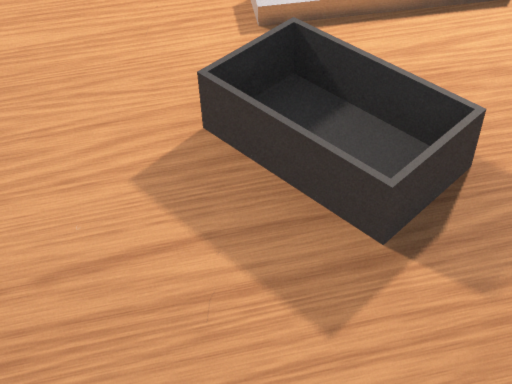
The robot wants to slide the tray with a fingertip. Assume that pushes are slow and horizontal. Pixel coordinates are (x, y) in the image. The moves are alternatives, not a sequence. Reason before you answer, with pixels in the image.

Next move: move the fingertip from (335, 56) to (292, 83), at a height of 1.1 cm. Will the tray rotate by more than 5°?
Center of mass: (333, 126)
Looking along the push, its line passes 4.6 cm right of the center of mass.
Pushing on the right turns it counterclockwise.
Answer: Yes

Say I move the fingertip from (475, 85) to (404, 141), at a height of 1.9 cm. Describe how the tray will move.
Center of mass: (333, 126)
Looking along the push, its line passes 3.8 cm left of the center of mass.
Pushing on the left turns it clockwise.
Answer: It slides, and turns clockwise by about 20° (seen from above).

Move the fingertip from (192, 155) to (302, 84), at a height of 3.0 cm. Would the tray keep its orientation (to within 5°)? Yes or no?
Center of mass: (333, 126)
Looking along the push, its line passes 2.4 cm left of the center of mass.
Pushing on the left turns it clockwise.
Answer: No

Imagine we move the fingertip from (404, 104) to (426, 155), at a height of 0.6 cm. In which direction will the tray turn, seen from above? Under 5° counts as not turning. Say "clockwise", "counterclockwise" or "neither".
Center of mass: (333, 126)
Looking along the push, its line passes 4.7 cm left of the center of mass.
Pushing on the left turns it clockwise.
Answer: clockwise

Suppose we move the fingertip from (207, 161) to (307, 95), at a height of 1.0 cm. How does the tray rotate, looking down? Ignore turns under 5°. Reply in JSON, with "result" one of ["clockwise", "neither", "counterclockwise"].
Center of mass: (333, 126)
Looking along the push, its line passes 3.3 cm left of the center of mass.
Pushing on the left turns it clockwise.
Answer: {"result": "clockwise"}
